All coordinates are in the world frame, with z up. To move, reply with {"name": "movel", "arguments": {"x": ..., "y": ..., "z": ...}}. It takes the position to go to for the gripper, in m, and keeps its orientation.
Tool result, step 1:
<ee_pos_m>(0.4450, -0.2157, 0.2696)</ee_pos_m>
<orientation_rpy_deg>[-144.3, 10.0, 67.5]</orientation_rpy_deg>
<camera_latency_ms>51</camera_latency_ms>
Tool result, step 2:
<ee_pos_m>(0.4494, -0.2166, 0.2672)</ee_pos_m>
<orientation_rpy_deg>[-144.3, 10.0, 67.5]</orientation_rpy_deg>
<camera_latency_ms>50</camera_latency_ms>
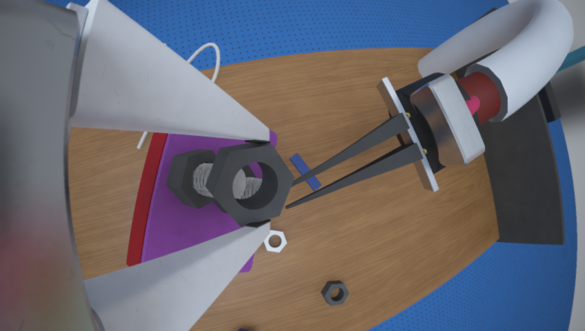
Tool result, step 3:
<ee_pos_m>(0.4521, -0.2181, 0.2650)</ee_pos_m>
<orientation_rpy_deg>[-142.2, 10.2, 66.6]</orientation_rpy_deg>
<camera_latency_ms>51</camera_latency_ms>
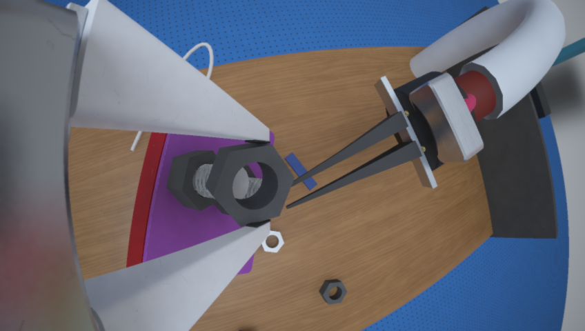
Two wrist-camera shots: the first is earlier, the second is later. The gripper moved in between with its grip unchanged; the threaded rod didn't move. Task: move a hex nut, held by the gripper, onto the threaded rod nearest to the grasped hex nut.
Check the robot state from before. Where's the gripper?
(0.4521, -0.2181, 0.2650)

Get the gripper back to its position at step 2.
{"name": "movel", "arguments": {"x": 0.4494, "y": -0.2166, "z": 0.2672}}

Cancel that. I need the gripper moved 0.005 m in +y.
{"name": "movel", "arguments": {"x": 0.4521, "y": -0.2131, "z": 0.2650}}
